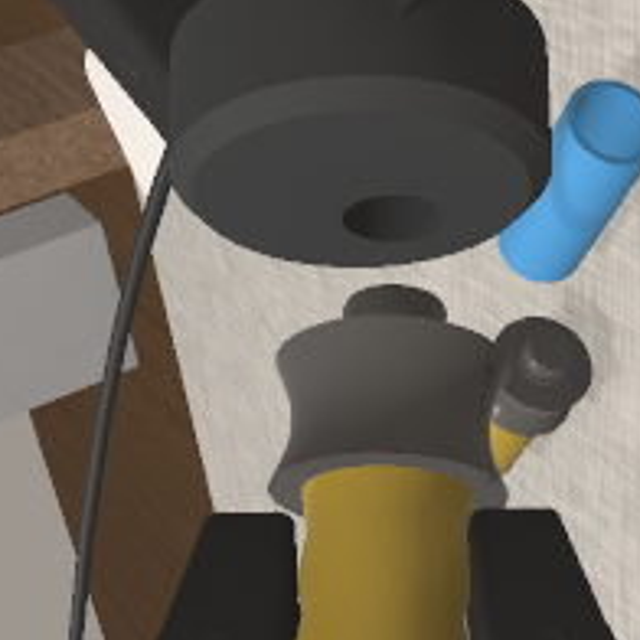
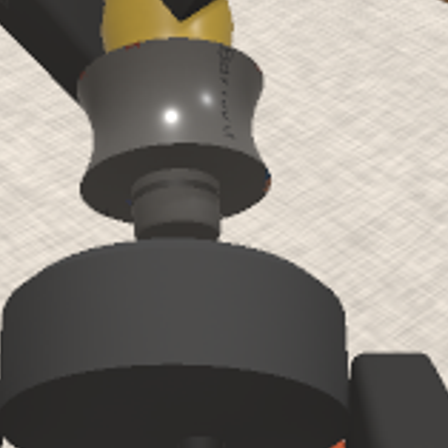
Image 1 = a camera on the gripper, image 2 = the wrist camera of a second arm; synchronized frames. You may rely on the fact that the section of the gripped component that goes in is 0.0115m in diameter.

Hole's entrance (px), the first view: (394, 219)
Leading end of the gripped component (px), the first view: (394, 307)
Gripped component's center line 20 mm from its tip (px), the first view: (388, 477)
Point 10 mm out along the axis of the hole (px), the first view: (395, 301)
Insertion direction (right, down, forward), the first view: [-0.01, -0.98, 0.20]
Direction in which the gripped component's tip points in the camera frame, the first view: [0.04, -0.96, 0.27]
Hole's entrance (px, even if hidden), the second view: (199, 325)
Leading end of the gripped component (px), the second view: (178, 238)
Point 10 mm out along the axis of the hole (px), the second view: (199, 256)
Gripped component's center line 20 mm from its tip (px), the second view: (171, 102)
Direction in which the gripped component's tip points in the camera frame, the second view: [0.05, 0.96, -0.29]
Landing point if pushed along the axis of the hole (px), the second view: (178, 321)
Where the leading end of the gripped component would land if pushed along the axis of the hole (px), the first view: (392, 207)
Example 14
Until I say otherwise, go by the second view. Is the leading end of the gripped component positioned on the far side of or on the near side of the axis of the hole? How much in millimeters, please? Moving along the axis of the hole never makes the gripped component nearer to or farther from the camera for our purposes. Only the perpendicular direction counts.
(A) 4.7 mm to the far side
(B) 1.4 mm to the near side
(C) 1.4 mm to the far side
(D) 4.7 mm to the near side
B
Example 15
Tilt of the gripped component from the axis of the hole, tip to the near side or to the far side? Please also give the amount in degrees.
5 degrees to the far side
